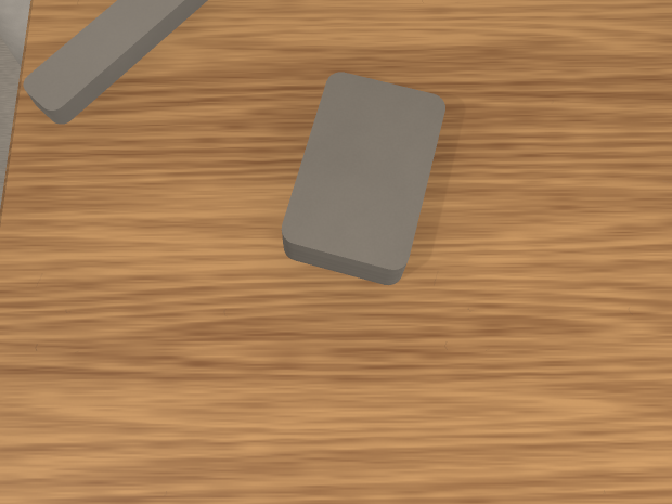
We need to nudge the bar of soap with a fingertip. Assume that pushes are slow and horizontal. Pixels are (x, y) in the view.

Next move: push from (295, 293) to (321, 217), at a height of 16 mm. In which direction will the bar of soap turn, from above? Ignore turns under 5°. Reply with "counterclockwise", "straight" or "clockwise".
clockwise
